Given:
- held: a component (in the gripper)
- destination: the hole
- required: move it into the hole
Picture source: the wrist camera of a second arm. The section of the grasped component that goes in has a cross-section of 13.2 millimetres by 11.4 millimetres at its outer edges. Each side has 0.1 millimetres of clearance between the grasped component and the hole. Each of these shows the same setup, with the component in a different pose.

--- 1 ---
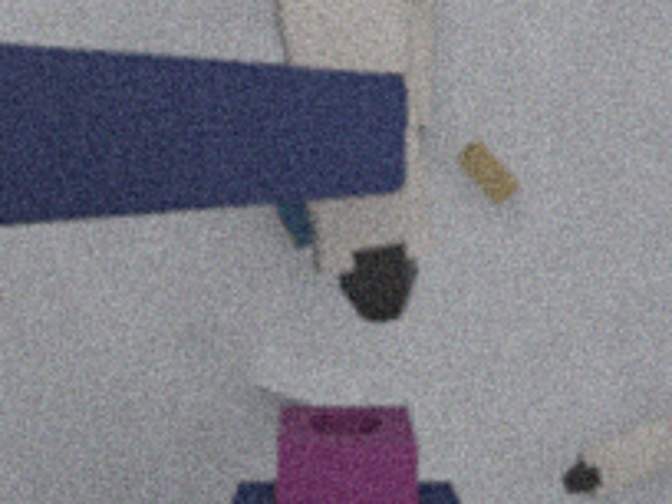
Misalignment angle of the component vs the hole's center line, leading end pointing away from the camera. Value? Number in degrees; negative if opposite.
6
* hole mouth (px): (345, 424)
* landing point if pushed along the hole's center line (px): (383, 424)
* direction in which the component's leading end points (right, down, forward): [0.15, 0.96, 0.22]

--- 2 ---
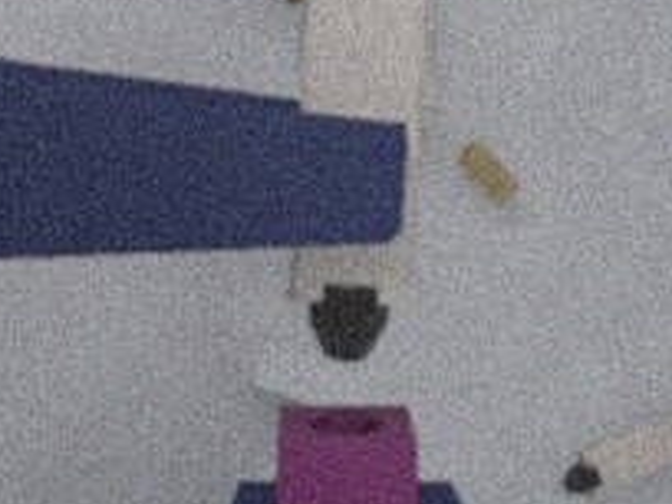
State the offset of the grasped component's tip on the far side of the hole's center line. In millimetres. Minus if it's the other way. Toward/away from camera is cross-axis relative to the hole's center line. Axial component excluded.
-2
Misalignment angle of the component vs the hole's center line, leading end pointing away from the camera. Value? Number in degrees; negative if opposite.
3
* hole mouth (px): (345, 424)
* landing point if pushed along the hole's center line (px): (345, 427)
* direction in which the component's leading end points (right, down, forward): [-0.05, 0.98, 0.20]

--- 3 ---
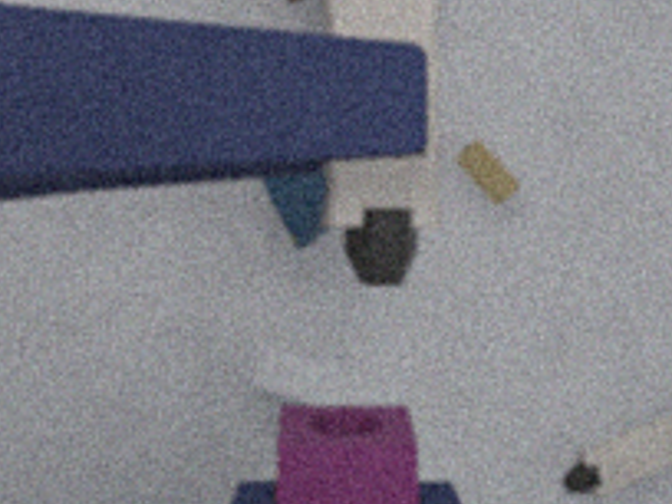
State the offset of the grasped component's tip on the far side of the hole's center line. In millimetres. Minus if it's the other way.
7
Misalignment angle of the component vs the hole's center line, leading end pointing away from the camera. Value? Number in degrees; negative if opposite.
-11
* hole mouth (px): (345, 424)
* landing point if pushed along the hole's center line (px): (380, 411)
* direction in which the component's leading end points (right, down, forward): [0.00, 1.00, -0.06]

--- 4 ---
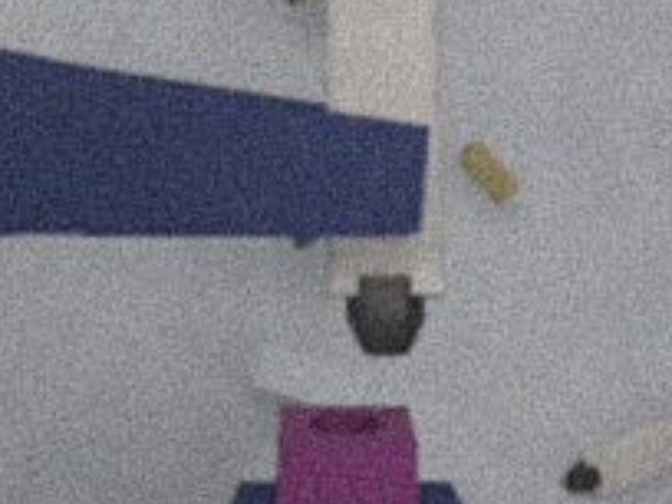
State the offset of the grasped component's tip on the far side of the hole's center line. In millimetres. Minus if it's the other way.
1
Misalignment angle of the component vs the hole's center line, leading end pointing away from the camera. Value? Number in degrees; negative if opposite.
-17
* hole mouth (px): (345, 424)
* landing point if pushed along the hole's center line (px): (385, 423)
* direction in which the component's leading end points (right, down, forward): [0.01, 0.99, -0.16]

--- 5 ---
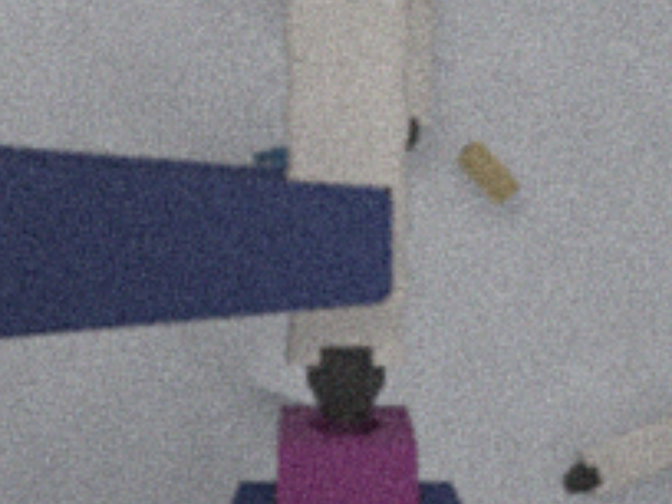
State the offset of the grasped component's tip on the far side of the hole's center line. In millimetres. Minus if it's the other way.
0
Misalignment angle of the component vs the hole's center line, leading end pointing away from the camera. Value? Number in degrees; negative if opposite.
0
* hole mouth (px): (345, 424)
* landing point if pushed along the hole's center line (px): (345, 424)
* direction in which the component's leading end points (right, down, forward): [0.00, 0.99, 0.14]

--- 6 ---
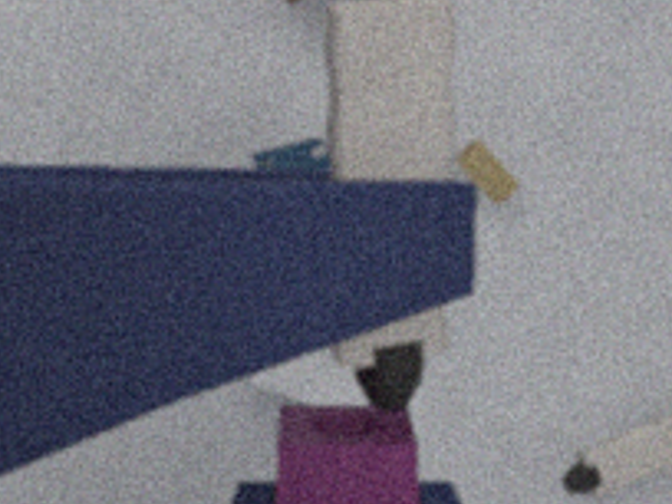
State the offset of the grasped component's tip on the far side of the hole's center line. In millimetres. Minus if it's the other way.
8
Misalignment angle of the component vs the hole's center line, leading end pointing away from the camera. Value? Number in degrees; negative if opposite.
13
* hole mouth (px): (345, 424)
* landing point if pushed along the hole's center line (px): (390, 409)
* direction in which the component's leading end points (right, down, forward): [0.02, 0.93, 0.36]

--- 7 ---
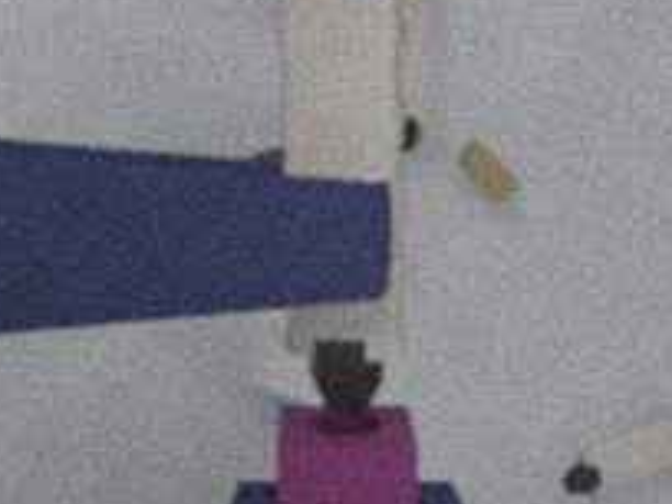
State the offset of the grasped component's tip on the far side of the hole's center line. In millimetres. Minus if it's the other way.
2
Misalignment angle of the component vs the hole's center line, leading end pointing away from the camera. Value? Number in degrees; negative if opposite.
1
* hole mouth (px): (345, 424)
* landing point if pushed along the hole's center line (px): (346, 420)
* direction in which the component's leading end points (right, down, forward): [0.02, 0.99, 0.15]

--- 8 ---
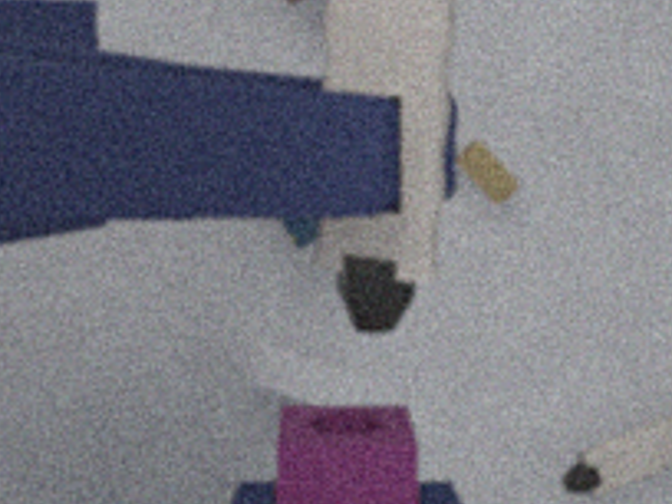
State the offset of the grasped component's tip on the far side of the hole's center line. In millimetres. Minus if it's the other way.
0
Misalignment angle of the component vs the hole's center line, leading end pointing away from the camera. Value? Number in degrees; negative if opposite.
6
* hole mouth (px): (345, 424)
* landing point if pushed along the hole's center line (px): (372, 424)
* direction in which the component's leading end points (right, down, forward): [-0.04, 0.97, 0.23]
